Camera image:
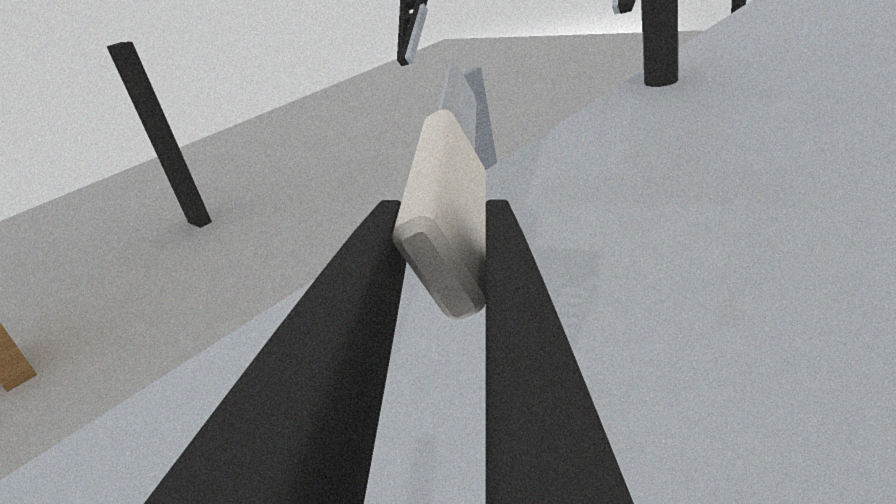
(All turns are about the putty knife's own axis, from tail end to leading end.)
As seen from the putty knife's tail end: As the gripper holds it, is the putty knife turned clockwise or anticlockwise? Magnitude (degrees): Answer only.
28.6° anticlockwise
